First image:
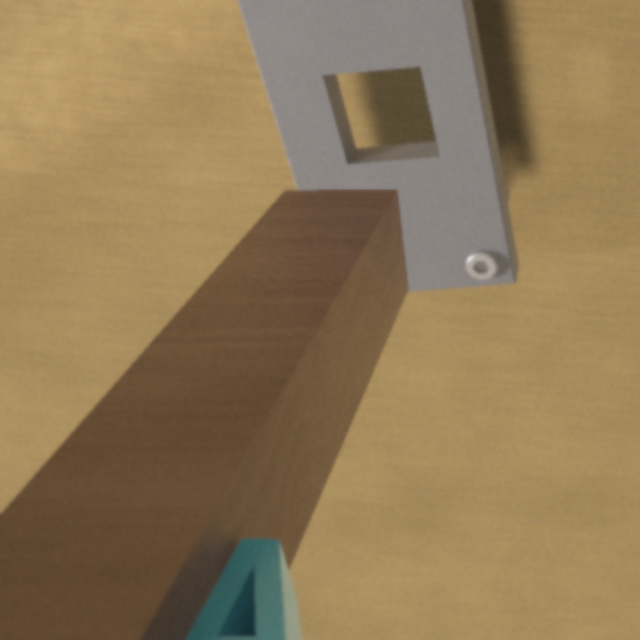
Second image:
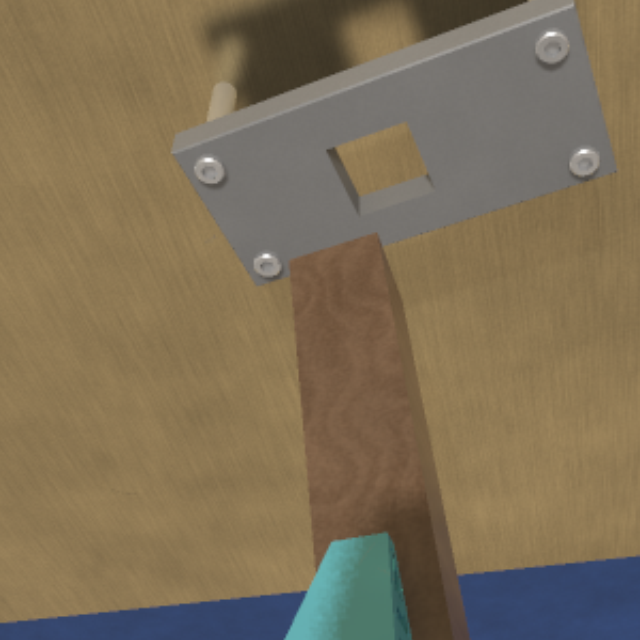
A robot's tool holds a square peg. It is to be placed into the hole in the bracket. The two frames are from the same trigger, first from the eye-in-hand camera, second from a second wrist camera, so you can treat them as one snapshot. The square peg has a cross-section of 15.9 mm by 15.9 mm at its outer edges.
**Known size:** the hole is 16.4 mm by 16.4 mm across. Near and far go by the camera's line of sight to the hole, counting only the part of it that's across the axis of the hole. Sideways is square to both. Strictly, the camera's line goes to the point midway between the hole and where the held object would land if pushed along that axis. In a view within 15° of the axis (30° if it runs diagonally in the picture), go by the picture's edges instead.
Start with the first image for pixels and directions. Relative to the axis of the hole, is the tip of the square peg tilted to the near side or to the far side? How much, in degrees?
Far side, 6°
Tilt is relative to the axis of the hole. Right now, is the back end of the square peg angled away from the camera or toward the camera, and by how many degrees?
Toward the camera, 6 degrees
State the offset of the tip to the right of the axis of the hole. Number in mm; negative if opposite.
+3.8
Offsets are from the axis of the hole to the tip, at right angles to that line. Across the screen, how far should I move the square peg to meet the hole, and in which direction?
3.8 mm to the left
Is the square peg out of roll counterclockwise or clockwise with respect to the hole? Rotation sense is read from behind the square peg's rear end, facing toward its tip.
Clockwise
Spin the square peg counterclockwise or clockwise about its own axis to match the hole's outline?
Counterclockwise
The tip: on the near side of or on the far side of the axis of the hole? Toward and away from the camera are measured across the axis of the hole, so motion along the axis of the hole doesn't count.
Far side
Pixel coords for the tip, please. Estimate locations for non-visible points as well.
(350, 238)
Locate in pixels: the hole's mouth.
(382, 117)
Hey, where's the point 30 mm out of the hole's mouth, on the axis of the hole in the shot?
(337, 202)
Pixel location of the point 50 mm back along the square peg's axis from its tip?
(219, 448)
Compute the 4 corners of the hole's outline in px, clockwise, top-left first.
(322, 75), (420, 66), (440, 156), (347, 164)
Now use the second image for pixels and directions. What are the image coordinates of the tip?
(346, 277)
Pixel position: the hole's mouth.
(381, 171)
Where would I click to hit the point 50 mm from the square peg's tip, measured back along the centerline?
(378, 495)
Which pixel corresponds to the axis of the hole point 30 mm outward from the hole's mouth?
(381, 270)
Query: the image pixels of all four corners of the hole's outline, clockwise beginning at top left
(325, 150), (406, 121), (435, 191), (359, 216)
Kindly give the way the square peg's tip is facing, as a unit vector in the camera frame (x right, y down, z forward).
[-0.12, -0.74, 0.67]
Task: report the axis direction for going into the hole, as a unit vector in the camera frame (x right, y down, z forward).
[0.00, -0.76, 0.65]
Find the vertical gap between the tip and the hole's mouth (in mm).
29.1 mm
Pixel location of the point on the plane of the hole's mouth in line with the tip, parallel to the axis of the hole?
(350, 181)
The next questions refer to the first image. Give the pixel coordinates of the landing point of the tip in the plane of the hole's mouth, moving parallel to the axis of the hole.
(391, 152)
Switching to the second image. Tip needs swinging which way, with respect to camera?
Toward the camera.
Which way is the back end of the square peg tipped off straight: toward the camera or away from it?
The back end is tipped toward the camera.
